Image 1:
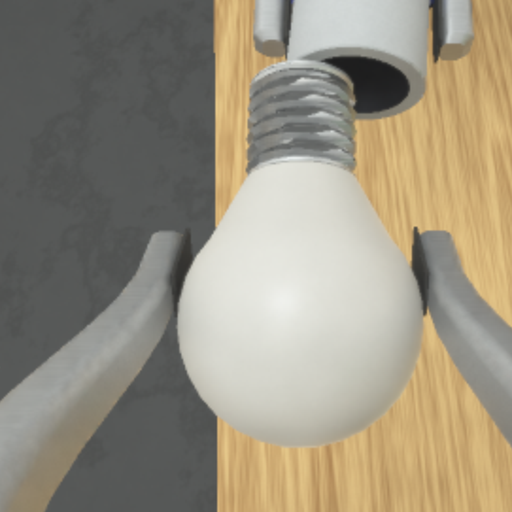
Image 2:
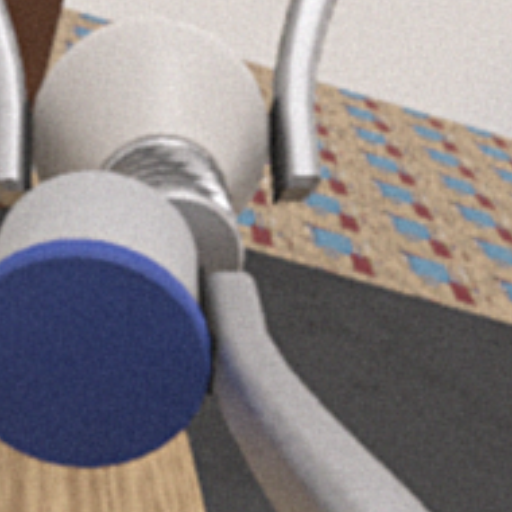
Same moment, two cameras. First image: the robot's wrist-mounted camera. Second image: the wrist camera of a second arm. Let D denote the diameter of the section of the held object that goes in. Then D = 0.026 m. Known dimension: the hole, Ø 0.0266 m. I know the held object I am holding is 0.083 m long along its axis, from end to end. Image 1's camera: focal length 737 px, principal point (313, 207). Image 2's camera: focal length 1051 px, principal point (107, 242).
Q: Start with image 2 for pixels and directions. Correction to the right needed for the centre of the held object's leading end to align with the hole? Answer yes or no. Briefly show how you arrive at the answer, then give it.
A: Leading end at (171, 260), hole at (95, 263)
Gap along the axis ≈ 1.2 mm
Pushed straight in, it lands at (171, 264)
Its miss has a component of 74.9 px to the right
Scale that way ≈ 5.92 px/mm
Offset = 74.9 / 5.92 = 12.7 mm
Answer: no
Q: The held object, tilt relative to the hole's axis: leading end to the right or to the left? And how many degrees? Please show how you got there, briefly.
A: Leading end at (171, 260)
50 mm back along its center line: (151, 150)
If it were straight, that would be at (173, 150)
The difference has a component of 21.8 px to the left
At about 4.72 px/mm, that's 21.8 / 4.72 = 4.6 mm
Its rear end leans asin(4.6 / 50) = 5° that way, so its leading end points to the right
Answer: right, 5°
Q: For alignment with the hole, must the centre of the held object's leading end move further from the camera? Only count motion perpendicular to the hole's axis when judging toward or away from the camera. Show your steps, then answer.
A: Image 2: leading end at (171, 260), hole at (95, 263)
Image 1: leading end at (301, 86), hole at (354, 86)
Let g be the gap along the axis, d the offset away from image 2's camera, and s the offset to the right in image 2
s ≈ 12.7 mm
In image 2 it looks 2.3 mm out along the axis: 0.47 g - 0.88 d + 0.07 s = 2.3
In image 1 it looks 0.9 mm out along the axis: 0.86 g + 0.52 d + 0.03 s = 0.9
Solving: g = 1.2 mm, d = -1.0 mm
Answer: yes
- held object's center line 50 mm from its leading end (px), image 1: (301, 287)
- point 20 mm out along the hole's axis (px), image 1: (348, 161)
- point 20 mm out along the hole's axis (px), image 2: (103, 212)
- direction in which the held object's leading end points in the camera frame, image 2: [0.03, 0.45, -0.89]
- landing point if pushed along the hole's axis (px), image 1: (302, 82)
